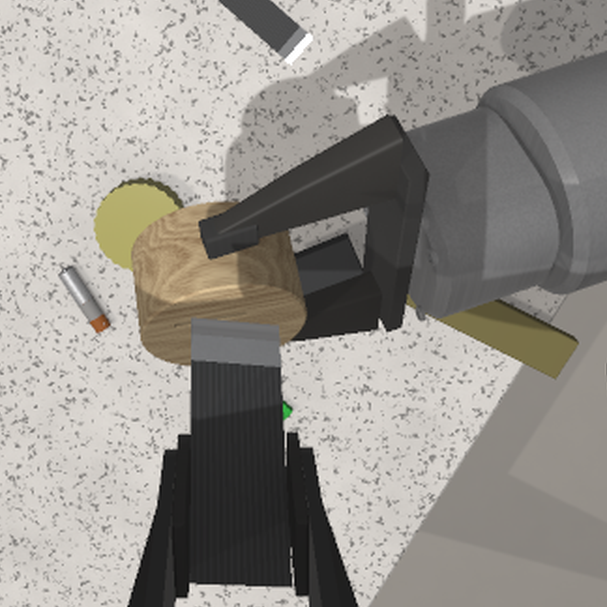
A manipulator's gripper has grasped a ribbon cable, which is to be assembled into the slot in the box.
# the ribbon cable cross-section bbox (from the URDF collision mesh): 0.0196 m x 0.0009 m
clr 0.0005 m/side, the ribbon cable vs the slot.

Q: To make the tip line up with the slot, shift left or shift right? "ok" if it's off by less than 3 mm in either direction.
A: left

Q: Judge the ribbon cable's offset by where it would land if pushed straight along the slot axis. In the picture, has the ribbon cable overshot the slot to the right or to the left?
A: It has overshot to the right.

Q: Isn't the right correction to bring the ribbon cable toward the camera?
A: No

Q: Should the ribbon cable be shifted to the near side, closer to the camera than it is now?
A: No

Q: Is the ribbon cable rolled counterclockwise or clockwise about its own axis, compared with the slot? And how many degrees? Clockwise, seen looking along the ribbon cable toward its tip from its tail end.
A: 17° clockwise

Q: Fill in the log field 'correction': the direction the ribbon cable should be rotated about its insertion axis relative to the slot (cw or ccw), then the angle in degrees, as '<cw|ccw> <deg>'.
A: ccw 17

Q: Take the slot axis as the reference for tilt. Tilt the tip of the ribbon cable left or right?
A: Left

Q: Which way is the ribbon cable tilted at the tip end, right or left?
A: Right

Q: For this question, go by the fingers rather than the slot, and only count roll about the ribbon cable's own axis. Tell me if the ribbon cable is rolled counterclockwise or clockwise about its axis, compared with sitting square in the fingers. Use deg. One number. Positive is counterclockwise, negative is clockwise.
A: -13

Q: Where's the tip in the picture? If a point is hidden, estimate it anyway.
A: (235, 322)

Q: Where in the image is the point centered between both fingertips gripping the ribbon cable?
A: (238, 466)

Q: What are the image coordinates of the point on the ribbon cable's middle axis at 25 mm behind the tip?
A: (237, 431)

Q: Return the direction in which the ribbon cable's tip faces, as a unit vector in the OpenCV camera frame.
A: [-0.01, -0.83, 0.56]

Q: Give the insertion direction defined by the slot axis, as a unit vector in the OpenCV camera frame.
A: [-0.15, -0.82, 0.55]

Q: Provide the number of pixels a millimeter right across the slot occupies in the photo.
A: 3.5

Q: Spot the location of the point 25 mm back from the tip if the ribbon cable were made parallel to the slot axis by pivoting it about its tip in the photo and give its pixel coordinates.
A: (254, 429)

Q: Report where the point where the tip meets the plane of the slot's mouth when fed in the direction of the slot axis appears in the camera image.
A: (215, 208)
